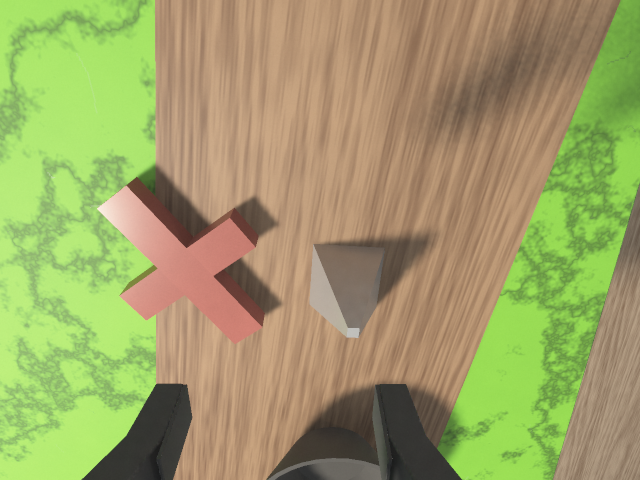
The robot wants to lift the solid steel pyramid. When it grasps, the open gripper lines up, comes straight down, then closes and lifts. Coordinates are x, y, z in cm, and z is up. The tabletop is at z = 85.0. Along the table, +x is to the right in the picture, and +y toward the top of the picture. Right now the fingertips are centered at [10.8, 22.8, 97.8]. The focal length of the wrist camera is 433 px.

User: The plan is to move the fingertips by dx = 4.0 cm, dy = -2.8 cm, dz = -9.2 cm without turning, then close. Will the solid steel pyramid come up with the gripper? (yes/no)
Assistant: yes

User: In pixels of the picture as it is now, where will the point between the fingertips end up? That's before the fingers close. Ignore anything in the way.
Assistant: [366, 309]

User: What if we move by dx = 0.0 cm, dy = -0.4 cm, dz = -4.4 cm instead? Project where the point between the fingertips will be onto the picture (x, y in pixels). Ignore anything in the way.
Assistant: [289, 328]

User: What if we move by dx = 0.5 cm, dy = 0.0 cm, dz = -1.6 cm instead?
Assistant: [297, 368]

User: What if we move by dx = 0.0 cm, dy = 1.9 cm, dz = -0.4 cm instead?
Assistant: [280, 347]

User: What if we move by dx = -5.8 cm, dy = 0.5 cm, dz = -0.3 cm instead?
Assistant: [109, 386]
